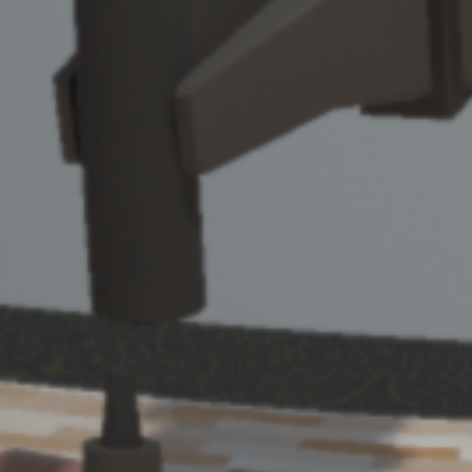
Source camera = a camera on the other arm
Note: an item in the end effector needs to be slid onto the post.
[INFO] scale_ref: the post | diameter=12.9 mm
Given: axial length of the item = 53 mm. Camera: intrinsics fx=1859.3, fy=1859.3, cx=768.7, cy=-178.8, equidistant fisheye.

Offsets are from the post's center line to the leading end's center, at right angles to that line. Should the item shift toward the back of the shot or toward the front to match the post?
Toward the front

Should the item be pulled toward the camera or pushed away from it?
pulled

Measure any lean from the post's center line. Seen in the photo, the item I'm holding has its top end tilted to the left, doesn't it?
Yes

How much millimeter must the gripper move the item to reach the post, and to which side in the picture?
4.3 mm to the left

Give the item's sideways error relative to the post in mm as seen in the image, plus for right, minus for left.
+4.3 mm

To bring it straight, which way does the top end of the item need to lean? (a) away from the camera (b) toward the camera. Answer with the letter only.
a

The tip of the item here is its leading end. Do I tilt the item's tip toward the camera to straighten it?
Yes.
